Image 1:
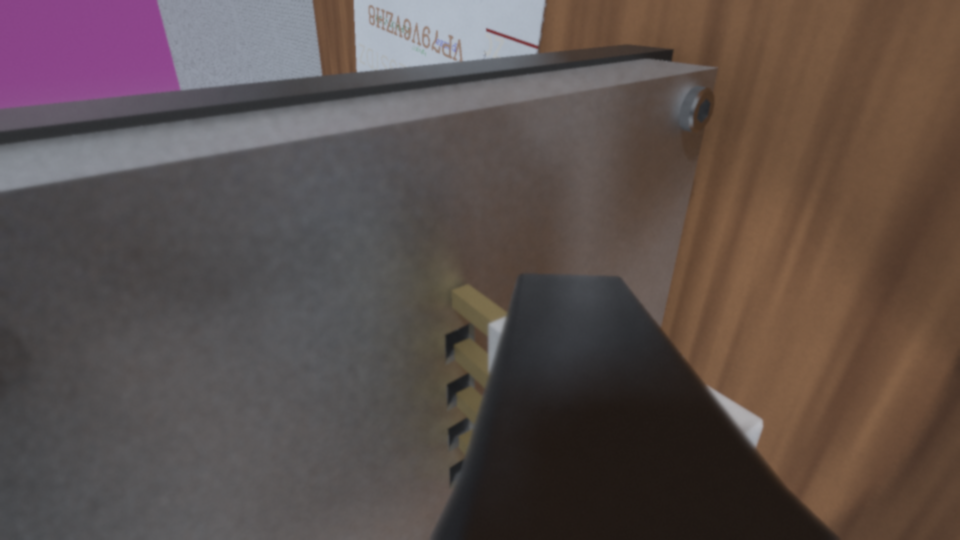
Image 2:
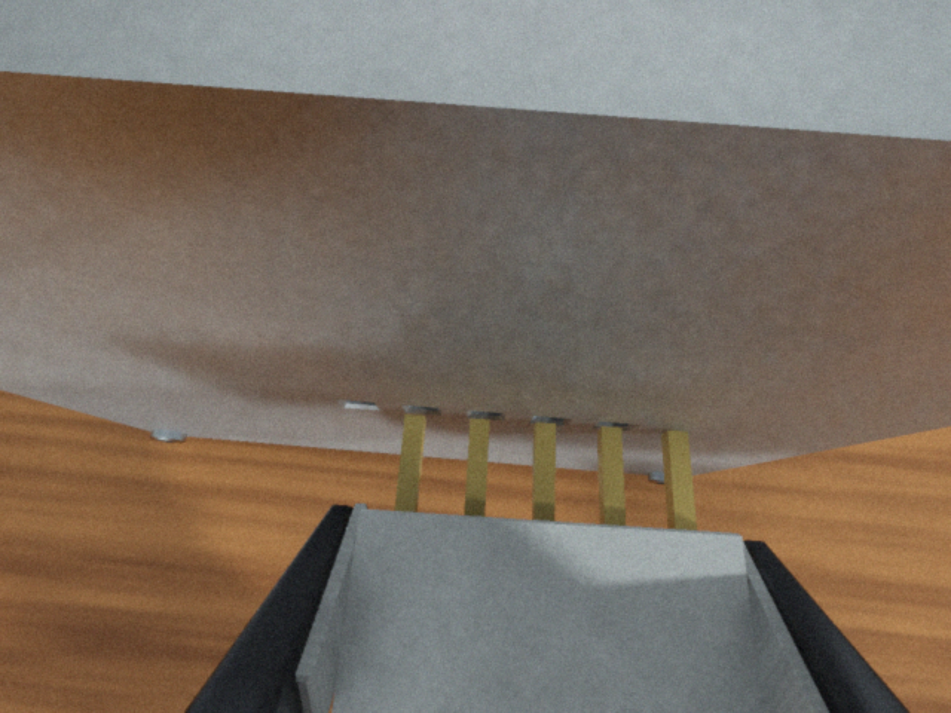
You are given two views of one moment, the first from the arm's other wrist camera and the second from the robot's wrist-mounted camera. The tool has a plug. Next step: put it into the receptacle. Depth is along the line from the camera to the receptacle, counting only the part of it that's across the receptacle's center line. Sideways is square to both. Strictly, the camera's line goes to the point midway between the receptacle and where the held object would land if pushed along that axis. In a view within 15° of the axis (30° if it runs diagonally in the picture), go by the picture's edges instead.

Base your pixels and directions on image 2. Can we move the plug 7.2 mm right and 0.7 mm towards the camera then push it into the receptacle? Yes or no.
No. That move goes the wrong way. Tilt the plug's back end 4° away from the camera, pivoting on its leading end. Move the plug 7.2 mm left and 0.7 mm towards the camera. Then push it straight in.
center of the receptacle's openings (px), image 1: (461, 432)
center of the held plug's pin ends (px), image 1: (464, 396)
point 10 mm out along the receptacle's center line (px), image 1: (508, 478)
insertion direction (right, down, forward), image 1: [-0.64, -0.38, 0.67]
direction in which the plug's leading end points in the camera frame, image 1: [-0.58, -0.39, 0.72]
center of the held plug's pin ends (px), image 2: (544, 425)
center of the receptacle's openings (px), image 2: (486, 415)
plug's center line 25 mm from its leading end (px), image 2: (541, 653)
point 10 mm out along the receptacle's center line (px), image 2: (480, 498)
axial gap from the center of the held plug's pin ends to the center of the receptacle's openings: 0.6 mm
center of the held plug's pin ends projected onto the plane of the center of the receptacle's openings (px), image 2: (544, 420)
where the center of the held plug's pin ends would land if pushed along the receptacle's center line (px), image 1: (461, 393)
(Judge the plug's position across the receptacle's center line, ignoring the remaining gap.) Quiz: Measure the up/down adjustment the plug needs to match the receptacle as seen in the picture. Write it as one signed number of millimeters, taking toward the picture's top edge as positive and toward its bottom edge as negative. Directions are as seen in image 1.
-3.9 mm
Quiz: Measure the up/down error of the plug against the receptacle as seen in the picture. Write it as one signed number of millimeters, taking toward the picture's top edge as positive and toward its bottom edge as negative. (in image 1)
+3.9 mm
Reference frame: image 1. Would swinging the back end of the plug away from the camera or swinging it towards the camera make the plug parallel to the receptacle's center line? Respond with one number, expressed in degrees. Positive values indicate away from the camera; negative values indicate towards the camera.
3
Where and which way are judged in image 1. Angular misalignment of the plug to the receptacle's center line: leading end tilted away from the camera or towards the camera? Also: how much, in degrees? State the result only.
away, 3°
